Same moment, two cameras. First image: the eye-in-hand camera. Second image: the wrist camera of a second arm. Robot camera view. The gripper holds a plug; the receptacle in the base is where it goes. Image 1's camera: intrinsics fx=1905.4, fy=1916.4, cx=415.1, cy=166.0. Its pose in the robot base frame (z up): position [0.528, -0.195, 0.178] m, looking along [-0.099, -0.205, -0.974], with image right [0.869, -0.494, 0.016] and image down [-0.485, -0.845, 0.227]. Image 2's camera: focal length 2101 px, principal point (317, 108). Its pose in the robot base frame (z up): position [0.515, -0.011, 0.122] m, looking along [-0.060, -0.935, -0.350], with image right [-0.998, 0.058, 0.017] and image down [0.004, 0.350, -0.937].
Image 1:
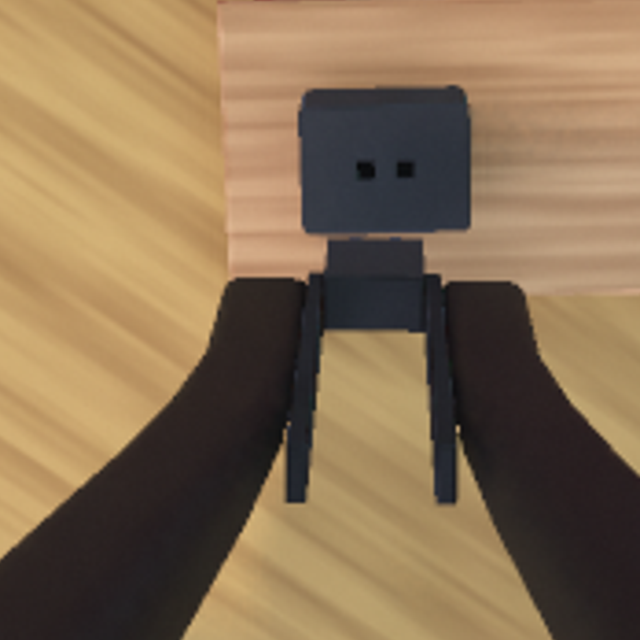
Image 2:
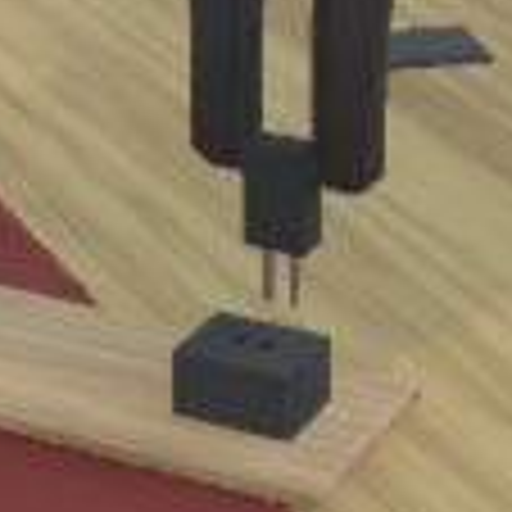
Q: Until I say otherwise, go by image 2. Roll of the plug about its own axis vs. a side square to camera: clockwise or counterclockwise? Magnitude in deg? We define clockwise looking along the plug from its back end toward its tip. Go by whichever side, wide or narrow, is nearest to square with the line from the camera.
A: Unclear from this view: somewhere between 61° clockwise and 6° clockwise. I'd look again from closer, or from another side.

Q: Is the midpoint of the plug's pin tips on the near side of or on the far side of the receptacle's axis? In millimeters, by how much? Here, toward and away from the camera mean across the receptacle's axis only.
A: 4.8 mm to the far side

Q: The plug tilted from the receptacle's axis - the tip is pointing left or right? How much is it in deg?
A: 1° right

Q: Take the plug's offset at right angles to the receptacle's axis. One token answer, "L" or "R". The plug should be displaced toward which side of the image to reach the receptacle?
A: L

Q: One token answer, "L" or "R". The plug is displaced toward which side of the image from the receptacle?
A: R
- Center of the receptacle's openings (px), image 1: (385, 170)
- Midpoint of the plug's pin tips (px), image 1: (375, 242)
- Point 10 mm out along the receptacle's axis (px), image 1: (385, 197)
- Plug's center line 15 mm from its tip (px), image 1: (374, 286)
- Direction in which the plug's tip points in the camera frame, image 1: [-0.02, -0.20, 0.98]
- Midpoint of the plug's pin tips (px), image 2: (282, 302)
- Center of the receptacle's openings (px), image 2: (252, 342)
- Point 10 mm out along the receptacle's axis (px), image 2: (252, 263)
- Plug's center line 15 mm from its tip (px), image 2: (282, 185)
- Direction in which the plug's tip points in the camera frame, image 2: [-0.01, 0.93, 0.37]
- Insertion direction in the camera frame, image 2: [-0.02, 0.94, 0.35]
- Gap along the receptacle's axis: 2.8 mm
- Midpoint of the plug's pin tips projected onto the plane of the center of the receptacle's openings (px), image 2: (282, 323)
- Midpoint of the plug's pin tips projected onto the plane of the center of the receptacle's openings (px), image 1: (375, 234)

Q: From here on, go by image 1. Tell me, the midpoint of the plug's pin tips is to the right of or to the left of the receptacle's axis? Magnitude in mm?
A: 0.9 mm left

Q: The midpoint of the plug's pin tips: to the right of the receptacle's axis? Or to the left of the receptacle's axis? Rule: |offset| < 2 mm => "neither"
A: neither
